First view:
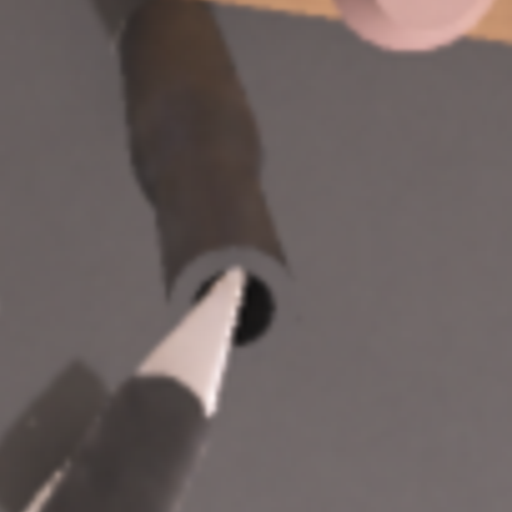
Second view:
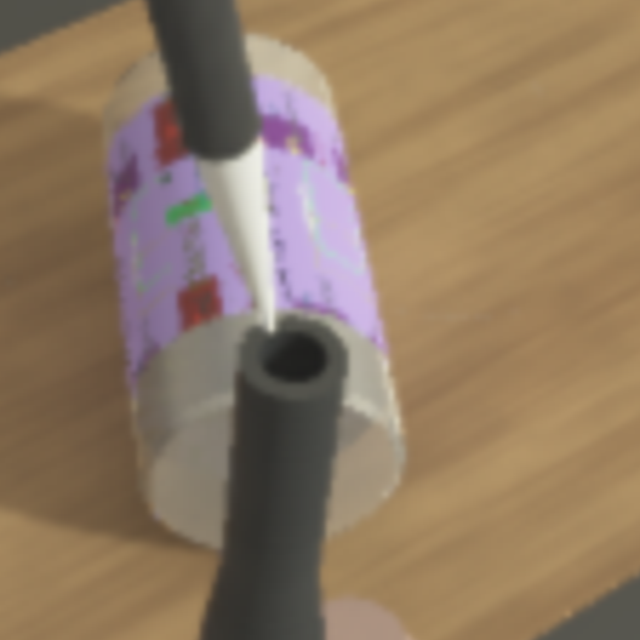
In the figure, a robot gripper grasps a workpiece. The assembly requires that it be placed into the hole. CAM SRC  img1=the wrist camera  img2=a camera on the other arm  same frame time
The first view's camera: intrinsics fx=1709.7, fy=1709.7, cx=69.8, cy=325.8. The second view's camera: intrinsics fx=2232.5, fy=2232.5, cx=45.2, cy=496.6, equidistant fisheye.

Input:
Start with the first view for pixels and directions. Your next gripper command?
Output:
Swing the workpiece's rear end 14° right and 5° away from the camera, pivoting on its tip. Shift the workpiece 1.3 mm left and 5.2 mm away from the camera. Then slide it straight in.
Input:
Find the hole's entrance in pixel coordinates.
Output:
[233, 309]
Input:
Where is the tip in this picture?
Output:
[236, 275]
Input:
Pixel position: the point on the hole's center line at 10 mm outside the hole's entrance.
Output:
[240, 337]
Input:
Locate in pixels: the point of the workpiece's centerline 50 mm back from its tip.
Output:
[154, 428]
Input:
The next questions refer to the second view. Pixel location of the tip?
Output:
[268, 326]
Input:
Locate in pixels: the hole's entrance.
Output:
[293, 356]
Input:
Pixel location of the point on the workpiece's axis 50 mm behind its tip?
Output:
[220, 123]
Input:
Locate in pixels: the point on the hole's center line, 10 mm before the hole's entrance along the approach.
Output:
[298, 311]
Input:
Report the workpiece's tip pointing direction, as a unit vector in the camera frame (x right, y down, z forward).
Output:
[0.21, 0.47, 0.86]
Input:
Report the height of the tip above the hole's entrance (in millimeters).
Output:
2.3 mm
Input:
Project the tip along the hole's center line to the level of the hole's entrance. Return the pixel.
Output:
[268, 336]
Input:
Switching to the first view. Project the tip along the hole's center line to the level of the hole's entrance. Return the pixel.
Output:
[234, 269]
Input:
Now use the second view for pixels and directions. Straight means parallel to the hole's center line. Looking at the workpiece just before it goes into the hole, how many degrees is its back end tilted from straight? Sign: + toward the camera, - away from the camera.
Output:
+10°
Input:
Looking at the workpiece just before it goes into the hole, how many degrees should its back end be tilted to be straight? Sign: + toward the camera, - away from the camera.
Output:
-10°
